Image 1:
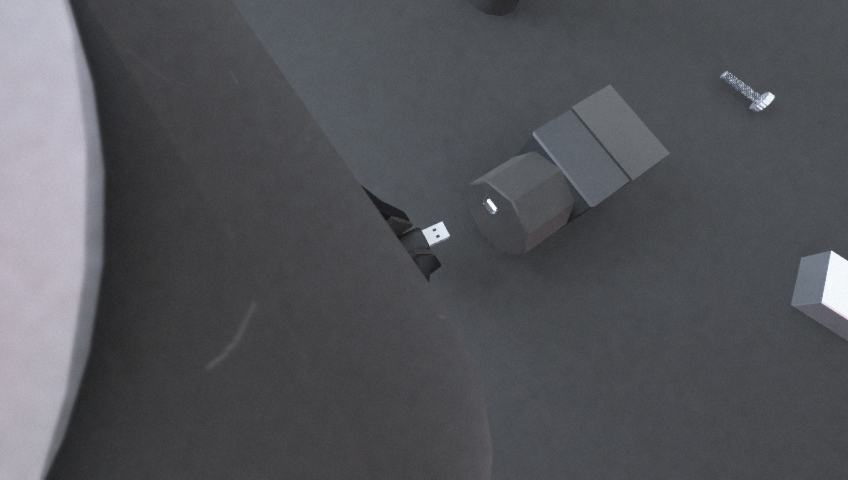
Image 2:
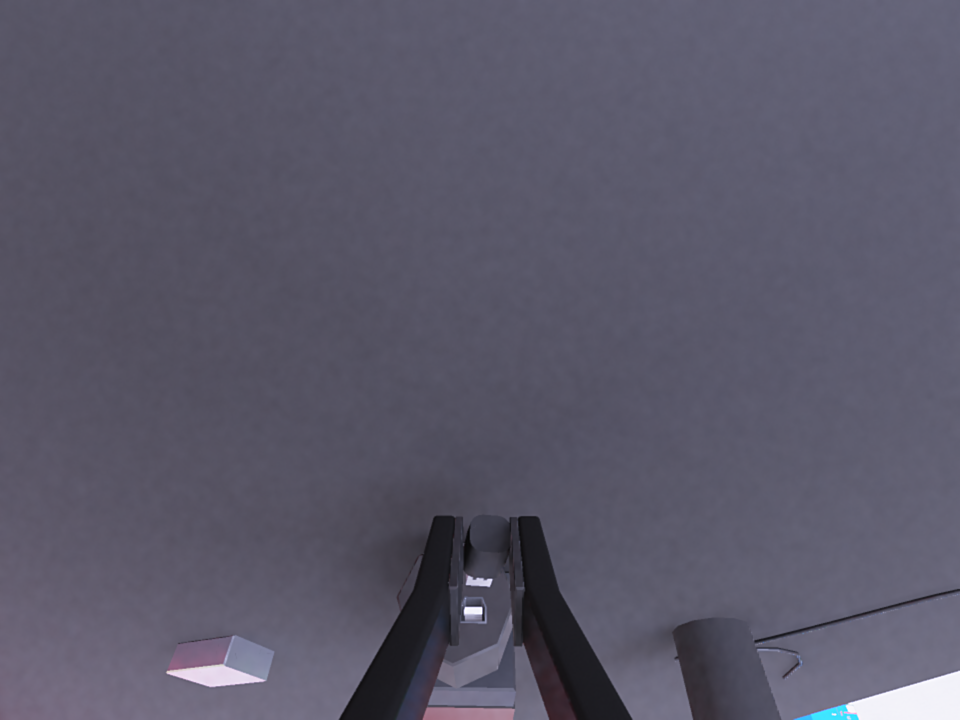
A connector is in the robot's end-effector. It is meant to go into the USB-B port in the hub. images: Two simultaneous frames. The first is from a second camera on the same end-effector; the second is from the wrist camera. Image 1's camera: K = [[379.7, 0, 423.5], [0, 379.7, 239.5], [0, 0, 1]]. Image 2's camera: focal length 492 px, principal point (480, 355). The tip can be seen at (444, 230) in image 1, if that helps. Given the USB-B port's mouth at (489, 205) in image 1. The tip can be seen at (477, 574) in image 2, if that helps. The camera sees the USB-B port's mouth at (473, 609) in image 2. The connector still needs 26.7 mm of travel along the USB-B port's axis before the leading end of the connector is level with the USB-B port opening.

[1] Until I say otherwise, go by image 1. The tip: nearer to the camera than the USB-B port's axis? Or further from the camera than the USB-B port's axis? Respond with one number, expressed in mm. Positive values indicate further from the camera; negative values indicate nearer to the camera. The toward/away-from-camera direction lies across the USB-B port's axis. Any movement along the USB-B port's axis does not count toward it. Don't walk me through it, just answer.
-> 2.5
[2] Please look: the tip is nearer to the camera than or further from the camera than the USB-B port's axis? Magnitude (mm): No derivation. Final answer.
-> further, 2.5 mm
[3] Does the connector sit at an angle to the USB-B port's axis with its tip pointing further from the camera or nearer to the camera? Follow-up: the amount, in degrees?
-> nearer, 1 degree
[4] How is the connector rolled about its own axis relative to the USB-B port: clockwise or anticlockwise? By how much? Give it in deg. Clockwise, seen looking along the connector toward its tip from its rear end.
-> 0 degrees
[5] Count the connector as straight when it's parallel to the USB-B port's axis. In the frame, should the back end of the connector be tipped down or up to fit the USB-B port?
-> down
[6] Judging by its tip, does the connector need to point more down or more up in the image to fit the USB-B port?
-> up
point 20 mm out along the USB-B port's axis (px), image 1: (459, 225)
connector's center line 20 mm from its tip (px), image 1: (408, 247)
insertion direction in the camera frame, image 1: [0.80, -0.51, 0.31]
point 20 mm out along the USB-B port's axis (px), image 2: (472, 589)
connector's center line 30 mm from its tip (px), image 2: (490, 533)
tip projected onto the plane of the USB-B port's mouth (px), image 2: (478, 603)
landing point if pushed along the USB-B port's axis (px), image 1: (486, 204)
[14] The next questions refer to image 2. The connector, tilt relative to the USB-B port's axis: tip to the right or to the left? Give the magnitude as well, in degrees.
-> left, 8 degrees
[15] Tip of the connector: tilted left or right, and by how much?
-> Left by 8°
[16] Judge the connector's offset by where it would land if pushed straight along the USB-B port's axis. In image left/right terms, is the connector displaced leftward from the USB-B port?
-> No
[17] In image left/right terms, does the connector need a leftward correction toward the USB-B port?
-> Yes
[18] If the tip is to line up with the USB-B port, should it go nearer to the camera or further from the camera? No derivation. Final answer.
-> nearer
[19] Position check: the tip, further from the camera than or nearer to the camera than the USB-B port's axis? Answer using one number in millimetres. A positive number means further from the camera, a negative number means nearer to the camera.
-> 2.1
